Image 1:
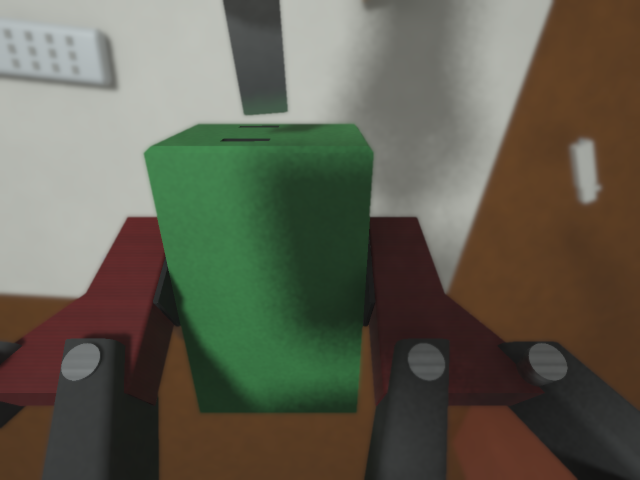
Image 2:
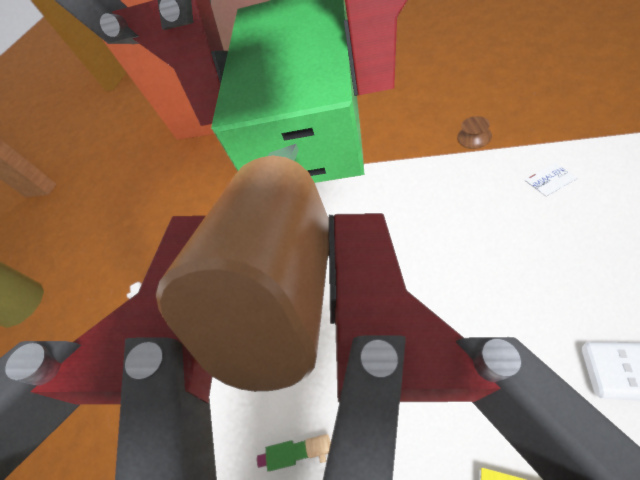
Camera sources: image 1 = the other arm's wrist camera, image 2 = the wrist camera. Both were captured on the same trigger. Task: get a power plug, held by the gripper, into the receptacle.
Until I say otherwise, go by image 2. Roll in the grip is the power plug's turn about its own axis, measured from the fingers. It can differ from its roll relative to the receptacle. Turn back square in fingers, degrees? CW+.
+18.8°

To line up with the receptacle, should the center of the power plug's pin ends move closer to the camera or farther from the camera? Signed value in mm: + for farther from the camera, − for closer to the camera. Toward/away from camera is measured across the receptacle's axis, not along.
-1

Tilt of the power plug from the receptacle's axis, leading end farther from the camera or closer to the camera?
farther

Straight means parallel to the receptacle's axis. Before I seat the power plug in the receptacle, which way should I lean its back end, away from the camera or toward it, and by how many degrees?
Away from the camera, by 24.3 degrees.

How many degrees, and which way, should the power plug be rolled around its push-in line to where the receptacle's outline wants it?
8.3° clockwise.

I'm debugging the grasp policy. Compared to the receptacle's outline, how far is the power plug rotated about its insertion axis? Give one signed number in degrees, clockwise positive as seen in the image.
-8.3°

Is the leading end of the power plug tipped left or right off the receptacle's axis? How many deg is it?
7.0 deg right

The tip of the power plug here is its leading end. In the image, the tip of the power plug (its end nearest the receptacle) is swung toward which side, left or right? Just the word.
right

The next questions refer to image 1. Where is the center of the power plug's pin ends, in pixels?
(264, 90)

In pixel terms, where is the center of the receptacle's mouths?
(253, 132)

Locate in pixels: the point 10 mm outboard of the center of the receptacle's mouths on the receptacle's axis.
(247, 64)

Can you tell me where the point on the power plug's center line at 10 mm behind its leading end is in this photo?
(254, 18)

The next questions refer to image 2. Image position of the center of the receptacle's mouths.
(305, 154)

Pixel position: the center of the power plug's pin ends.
(295, 176)

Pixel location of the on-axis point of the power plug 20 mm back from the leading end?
(279, 221)

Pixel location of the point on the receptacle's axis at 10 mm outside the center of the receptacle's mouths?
(304, 187)

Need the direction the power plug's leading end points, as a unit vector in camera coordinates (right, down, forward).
[0.09, -0.55, 0.83]

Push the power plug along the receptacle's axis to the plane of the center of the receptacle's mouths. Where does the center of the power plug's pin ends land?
(296, 156)

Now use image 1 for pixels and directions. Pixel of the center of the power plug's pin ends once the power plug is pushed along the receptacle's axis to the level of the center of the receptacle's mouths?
(266, 132)
